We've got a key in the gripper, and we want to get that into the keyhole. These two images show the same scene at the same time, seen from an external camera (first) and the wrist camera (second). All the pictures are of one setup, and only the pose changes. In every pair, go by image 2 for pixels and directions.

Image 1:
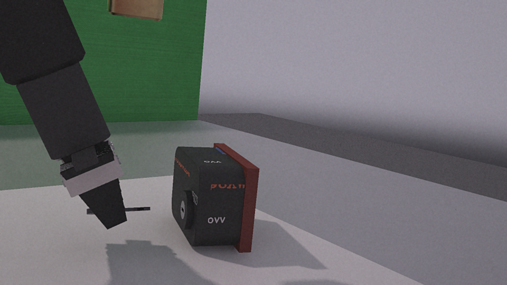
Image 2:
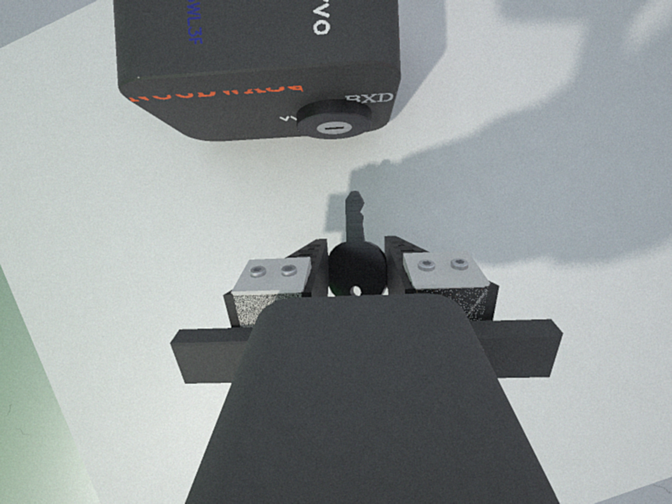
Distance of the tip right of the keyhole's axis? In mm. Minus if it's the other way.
6.5
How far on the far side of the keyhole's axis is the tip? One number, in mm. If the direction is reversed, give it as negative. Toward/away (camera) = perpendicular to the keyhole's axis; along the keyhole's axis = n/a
-3.5
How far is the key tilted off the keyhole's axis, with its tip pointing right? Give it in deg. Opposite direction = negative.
1
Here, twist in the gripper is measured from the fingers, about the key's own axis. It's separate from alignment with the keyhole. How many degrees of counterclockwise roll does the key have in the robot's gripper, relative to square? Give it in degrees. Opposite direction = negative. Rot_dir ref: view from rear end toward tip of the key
21
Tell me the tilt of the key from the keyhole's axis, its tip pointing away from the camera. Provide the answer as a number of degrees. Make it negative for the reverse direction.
-3
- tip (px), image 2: (354, 191)
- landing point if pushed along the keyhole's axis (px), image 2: (352, 123)
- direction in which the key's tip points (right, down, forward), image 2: [-0.03, -1.00, -0.07]

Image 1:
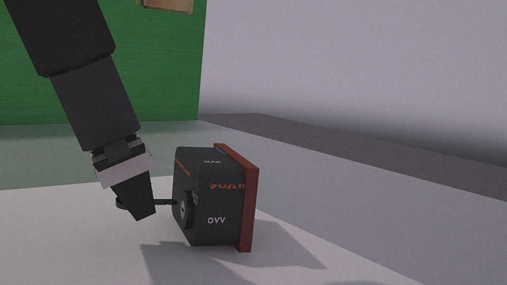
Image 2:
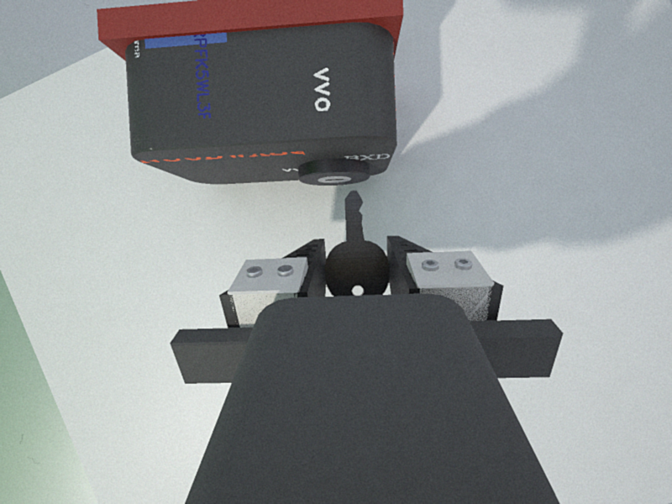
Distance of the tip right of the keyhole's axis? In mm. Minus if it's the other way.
7.1
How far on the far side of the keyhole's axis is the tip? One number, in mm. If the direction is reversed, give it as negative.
-8.2
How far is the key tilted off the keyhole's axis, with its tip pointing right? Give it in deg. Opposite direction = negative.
0
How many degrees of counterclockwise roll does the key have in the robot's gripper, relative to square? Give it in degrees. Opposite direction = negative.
-1
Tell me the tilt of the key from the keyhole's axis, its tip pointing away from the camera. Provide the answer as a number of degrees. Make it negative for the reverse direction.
0
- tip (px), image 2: (353, 190)
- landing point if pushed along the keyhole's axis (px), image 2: (353, 174)
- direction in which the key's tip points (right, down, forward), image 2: [-0.04, -1.00, -0.02]

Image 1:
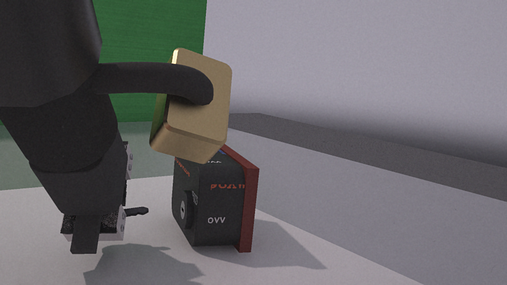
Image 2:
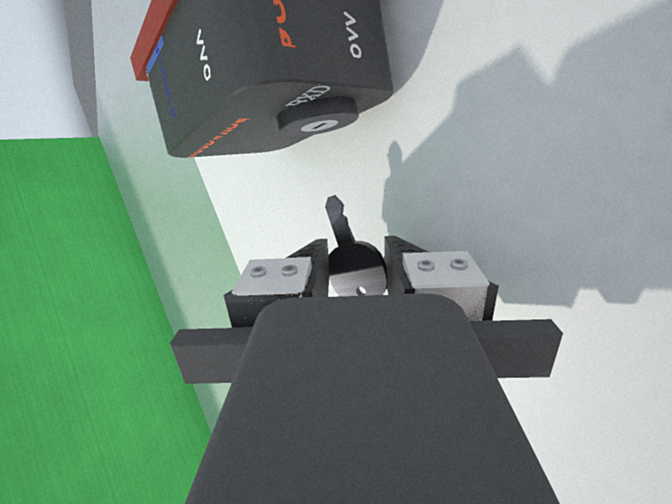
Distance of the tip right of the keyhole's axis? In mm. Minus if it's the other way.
-0.5
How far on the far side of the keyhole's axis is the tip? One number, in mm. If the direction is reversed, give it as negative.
1.2
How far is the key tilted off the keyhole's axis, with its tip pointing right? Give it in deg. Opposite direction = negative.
-7
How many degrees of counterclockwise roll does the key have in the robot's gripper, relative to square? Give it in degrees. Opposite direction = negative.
27
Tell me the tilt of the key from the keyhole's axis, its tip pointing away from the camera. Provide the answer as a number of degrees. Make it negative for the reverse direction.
-1
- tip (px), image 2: (331, 195)
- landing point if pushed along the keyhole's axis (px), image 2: (318, 126)
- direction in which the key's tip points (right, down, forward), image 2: [-0.32, -0.94, -0.16]

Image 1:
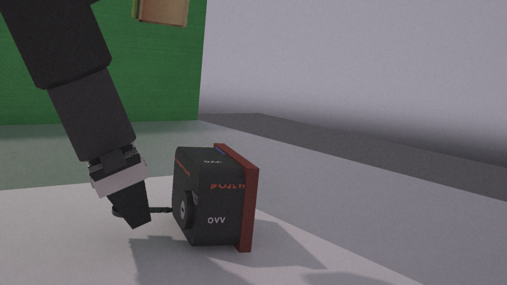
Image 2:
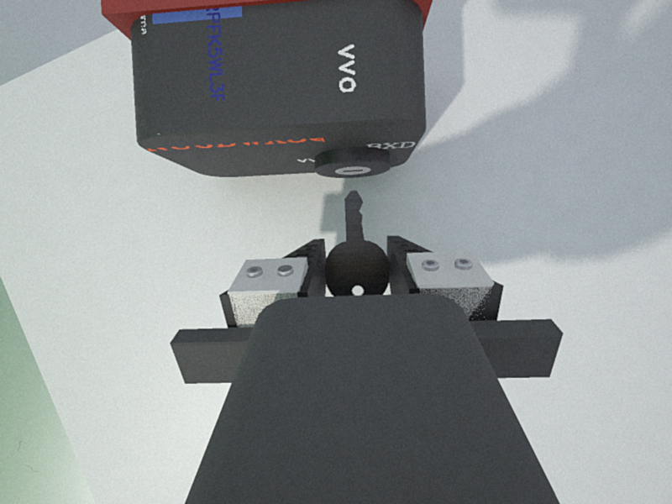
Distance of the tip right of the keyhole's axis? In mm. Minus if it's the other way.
0.0
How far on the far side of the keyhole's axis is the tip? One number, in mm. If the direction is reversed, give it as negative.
0.0
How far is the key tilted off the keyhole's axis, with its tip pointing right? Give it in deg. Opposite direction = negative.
0
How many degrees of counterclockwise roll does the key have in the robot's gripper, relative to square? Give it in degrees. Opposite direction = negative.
0
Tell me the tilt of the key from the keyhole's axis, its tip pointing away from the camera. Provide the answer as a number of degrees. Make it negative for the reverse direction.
0
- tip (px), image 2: (353, 190)
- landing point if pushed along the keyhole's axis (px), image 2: (352, 170)
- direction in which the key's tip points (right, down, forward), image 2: [-0.04, -1.00, -0.02]

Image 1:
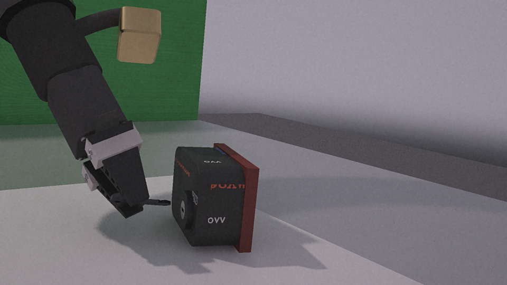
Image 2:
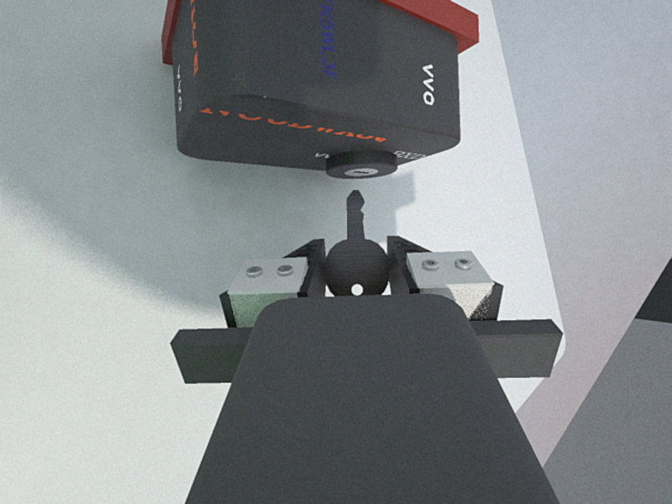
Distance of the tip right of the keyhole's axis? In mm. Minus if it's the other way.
-2.4
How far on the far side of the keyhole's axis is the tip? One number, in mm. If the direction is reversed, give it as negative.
-5.9
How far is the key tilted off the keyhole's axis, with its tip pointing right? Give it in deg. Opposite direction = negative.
1
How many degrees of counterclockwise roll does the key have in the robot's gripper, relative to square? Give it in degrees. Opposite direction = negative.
0
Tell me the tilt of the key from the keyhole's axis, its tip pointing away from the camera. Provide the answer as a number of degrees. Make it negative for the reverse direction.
5
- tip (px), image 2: (355, 190)
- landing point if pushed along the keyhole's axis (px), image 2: (355, 169)
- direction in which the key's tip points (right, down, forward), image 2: [-0.01, -1.00, 0.06]

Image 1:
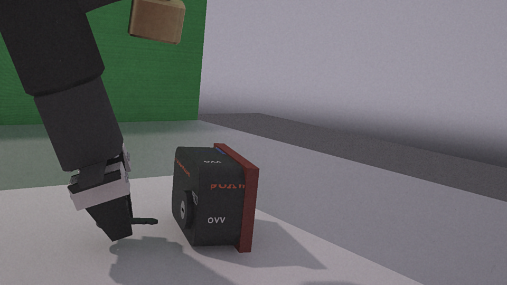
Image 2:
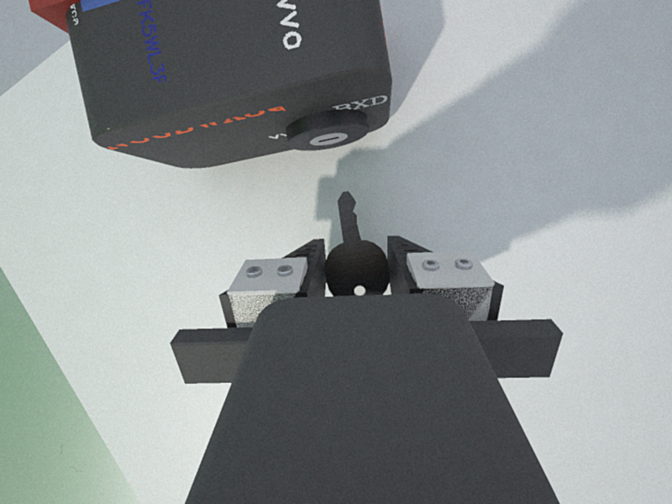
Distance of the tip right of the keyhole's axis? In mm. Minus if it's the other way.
2.7
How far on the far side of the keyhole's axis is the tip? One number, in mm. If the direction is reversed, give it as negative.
7.5
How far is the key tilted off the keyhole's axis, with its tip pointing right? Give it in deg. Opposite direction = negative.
2
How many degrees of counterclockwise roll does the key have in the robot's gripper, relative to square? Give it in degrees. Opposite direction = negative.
0
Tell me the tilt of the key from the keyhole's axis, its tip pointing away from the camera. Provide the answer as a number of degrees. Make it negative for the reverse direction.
1
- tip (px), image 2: (345, 191)
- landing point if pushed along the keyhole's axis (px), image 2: (337, 143)
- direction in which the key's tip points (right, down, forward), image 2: [-0.14, -0.99, -0.05]
